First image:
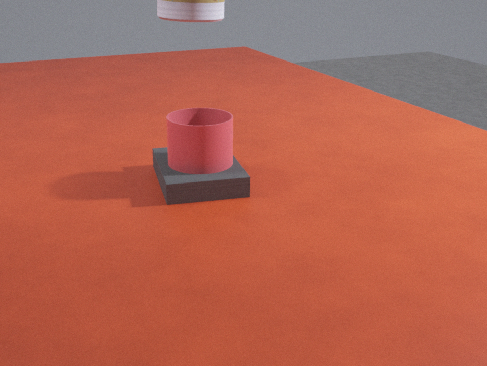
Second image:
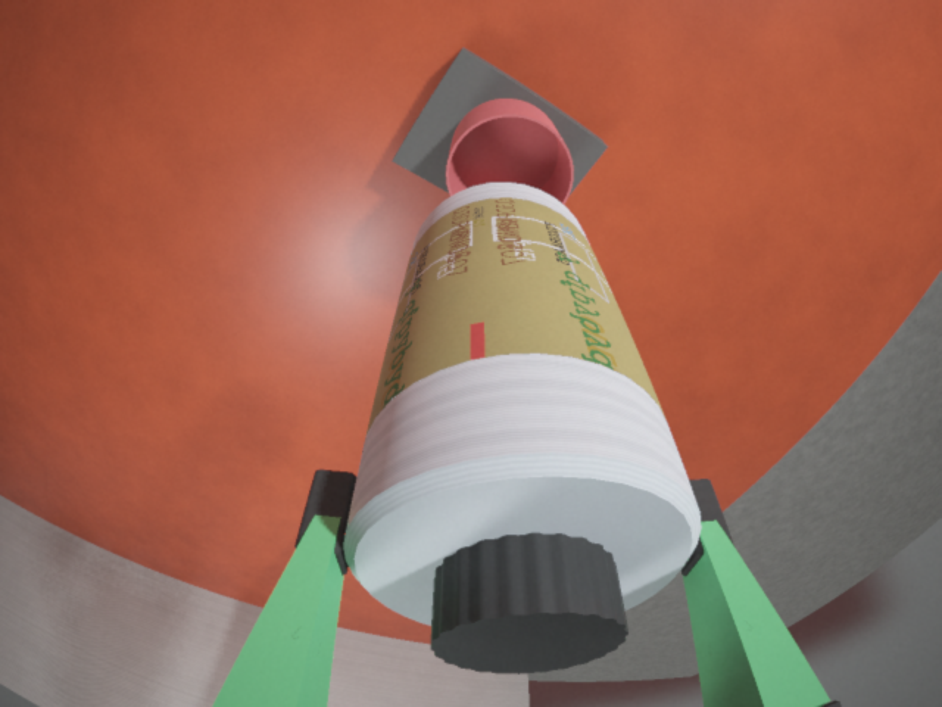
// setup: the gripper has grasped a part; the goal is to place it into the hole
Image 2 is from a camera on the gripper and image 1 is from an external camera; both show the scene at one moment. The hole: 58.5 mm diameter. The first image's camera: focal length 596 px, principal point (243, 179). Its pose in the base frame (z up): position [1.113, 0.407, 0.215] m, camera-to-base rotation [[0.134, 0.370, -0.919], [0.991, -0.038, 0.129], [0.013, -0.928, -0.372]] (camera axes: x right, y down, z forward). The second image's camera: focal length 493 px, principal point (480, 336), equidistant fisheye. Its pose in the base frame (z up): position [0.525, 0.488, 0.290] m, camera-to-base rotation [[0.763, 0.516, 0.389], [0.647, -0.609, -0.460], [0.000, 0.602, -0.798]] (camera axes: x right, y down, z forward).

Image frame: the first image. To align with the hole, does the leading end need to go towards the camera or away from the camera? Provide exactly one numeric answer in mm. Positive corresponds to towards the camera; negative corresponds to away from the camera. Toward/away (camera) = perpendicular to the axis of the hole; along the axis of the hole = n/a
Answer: 4

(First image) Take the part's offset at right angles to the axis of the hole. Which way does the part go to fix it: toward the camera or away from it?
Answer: Toward the camera, 4 mm.

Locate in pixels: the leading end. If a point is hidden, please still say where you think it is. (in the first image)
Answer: (190, 18)

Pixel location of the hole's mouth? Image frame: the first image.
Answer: (199, 116)

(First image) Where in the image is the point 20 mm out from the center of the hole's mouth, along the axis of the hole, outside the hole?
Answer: (199, 94)

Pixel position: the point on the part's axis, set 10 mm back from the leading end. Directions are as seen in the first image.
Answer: (190, 6)

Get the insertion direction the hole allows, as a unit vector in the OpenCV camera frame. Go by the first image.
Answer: [-0.01, 0.93, 0.37]

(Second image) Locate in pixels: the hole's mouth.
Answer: (510, 176)

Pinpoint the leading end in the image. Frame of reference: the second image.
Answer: (500, 265)

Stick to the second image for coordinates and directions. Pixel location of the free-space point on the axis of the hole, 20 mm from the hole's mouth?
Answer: (512, 190)

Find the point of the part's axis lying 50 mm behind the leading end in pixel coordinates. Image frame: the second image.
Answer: (508, 362)

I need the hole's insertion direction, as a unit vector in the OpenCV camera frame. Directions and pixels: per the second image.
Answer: [0.00, -0.60, 0.80]

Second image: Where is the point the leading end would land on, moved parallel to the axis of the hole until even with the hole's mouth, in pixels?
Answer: (494, 179)

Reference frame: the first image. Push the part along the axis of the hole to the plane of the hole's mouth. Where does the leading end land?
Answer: (192, 115)
